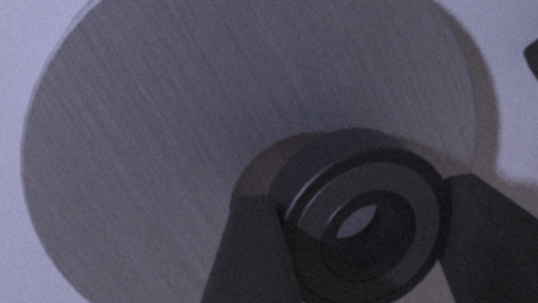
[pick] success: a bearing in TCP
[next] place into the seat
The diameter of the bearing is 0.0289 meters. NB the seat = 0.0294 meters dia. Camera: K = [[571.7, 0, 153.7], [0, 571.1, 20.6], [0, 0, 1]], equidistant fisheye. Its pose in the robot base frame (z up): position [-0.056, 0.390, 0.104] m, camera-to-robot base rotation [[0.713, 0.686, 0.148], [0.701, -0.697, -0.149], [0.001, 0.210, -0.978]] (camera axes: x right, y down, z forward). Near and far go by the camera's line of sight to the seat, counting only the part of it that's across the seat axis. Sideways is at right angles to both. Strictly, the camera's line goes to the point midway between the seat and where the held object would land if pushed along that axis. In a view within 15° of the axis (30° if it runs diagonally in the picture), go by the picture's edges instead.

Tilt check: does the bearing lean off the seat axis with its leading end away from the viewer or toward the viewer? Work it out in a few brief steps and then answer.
If it were straight, the bearing would be seen about 36° from end-on
It's seen about 31° from end-on
Its tail end leans 36 - 31 = 5° toward the viewer, so its leading end points away from the viewer
Final answer: away
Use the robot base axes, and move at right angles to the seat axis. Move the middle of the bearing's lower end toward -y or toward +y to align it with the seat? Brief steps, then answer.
Move to the right ≈ -5.6 mm, along [0.26, 0.97, 0.00]
Move away from the viewer ≈ 1.7 mm, along [0.97, -0.26, 0.00]
y: -5.6 × 0.97 + 1.7 × -0.26 = -5.9 mm
Final answer: -y
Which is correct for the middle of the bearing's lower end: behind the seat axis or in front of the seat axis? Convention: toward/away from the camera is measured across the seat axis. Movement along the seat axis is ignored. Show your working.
Leading end at (346, 208), seat at (307, 203)
Gap along the axis ≈ 9.7 mm
Pushed straight in, it lands at (330, 182)
Its miss has a component of 7.3 px toward the viewer
Scale that way ≈ 4.4 px/mm
Offset = 7.3 / 4.4 = 1.7 mm
Final answer: in front
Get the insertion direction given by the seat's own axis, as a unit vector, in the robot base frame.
[0.00, 0.00, -1.00]
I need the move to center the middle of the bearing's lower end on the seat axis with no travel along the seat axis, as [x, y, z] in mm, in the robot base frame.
[0.2, -5.9, 0.0]
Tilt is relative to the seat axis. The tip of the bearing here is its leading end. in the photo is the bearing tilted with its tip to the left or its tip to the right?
left
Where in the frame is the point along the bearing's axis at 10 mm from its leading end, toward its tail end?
(366, 233)
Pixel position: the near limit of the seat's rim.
(273, 143)
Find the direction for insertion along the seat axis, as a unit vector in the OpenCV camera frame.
[0.00, -0.21, 0.98]
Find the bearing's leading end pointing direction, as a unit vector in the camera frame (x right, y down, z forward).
[-0.01, -0.09, 1.00]
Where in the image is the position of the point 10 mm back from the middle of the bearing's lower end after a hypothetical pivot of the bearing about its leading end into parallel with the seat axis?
(365, 240)
